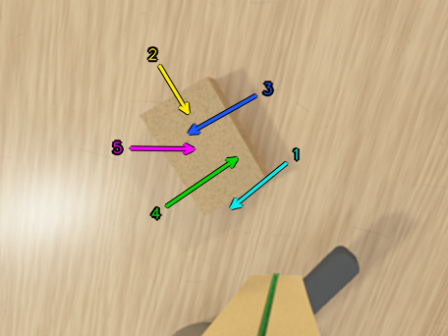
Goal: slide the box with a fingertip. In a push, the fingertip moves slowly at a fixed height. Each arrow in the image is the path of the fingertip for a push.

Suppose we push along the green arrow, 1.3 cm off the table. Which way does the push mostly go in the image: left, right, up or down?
right

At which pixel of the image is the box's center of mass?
(209, 148)

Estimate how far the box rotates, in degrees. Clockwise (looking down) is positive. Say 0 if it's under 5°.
-42
